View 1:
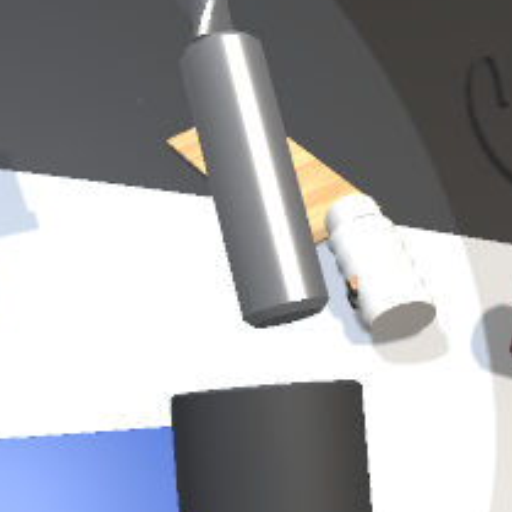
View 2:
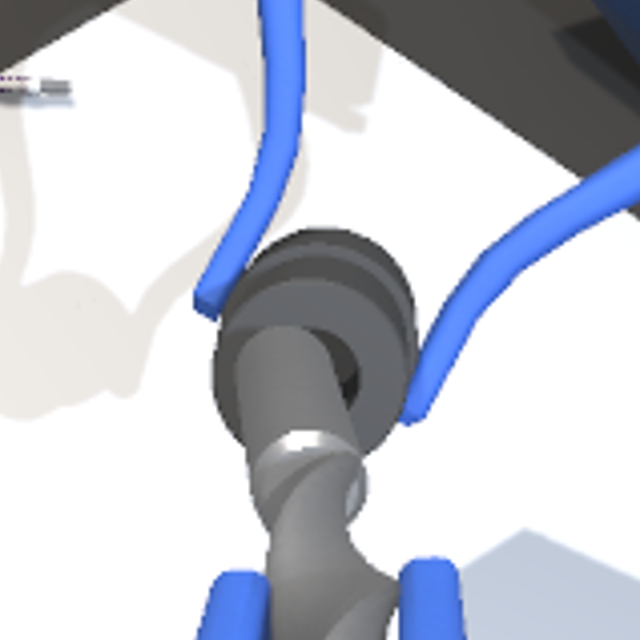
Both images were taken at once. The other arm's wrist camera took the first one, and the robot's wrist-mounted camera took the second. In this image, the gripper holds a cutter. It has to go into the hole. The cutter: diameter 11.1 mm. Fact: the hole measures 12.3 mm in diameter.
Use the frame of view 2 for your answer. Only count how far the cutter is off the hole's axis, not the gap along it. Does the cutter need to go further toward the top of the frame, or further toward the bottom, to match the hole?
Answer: Further toward the bottom
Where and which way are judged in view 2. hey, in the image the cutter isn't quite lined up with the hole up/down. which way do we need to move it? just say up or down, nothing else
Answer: down
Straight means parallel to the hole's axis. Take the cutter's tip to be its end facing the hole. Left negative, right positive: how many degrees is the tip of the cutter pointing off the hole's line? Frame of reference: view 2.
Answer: -8°
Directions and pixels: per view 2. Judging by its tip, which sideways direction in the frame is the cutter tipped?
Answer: Left
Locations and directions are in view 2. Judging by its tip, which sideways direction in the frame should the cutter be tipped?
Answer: Right
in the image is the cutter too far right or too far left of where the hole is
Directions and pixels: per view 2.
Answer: too far left
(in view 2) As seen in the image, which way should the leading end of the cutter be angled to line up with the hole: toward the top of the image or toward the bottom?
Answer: bottom
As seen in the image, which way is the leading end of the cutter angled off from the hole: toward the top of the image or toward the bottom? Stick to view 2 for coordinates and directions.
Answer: top
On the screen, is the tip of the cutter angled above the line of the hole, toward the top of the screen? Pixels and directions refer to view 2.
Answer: Yes
